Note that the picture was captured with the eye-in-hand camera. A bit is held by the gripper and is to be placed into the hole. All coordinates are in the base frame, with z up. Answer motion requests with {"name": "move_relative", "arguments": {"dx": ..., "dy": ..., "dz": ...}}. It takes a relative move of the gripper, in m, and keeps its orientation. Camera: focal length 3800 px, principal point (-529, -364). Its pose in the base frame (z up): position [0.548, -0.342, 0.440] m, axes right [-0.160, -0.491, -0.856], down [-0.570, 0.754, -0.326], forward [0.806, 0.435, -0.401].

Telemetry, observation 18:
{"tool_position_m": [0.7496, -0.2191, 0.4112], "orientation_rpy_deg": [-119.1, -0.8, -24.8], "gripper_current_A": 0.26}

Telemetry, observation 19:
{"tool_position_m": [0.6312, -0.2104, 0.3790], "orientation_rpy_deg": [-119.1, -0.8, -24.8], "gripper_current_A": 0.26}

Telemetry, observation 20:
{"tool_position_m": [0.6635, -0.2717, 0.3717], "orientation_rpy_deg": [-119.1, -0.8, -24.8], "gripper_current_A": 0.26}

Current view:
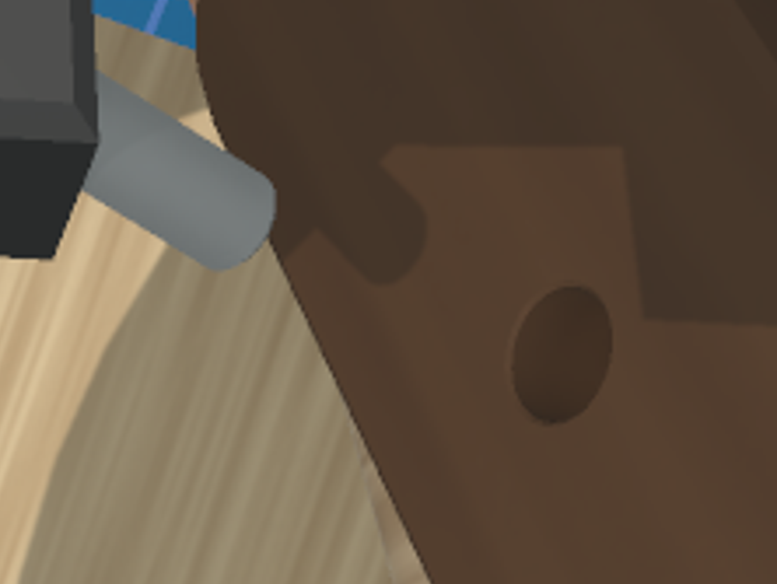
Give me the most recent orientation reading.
[-119.1, -0.8, -24.8]
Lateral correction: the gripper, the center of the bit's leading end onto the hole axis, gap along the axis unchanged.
{"name": "move_relative", "arguments": {"dx": 0.0018, "dy": 0.0022, "dz": 0.0000}}
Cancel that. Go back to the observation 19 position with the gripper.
{"name": "move_relative", "arguments": {"dx": -0.0323, "dy": 0.0613, "dz": 0.0073}}
